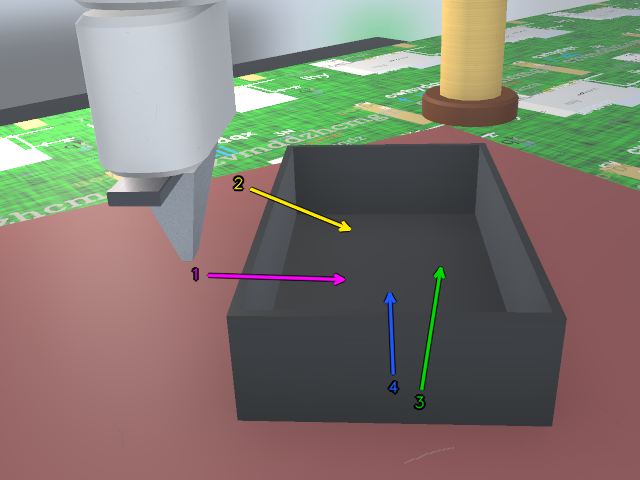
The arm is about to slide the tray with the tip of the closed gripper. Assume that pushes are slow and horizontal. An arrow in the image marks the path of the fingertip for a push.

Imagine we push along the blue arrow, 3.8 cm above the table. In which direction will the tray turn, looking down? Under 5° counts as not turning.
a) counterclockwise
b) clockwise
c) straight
c
